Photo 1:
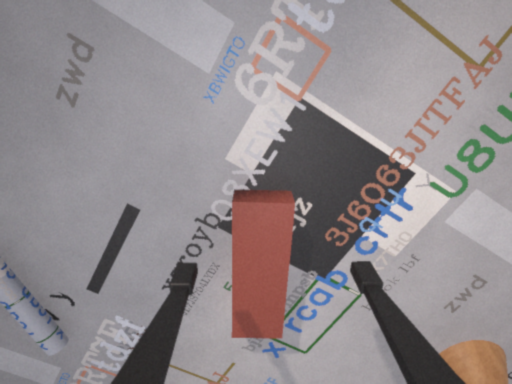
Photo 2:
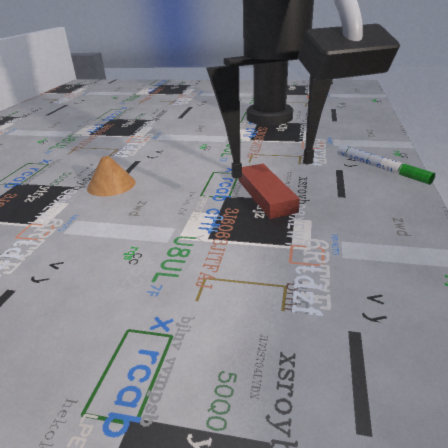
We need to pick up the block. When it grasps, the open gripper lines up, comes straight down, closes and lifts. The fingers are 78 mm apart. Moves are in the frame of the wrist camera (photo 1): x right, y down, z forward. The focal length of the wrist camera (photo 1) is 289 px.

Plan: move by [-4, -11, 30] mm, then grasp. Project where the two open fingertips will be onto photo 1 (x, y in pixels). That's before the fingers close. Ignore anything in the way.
[200, 237] and [327, 236]

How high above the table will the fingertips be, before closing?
18 mm

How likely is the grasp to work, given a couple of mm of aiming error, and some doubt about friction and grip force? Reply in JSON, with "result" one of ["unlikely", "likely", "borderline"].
{"result": "borderline"}
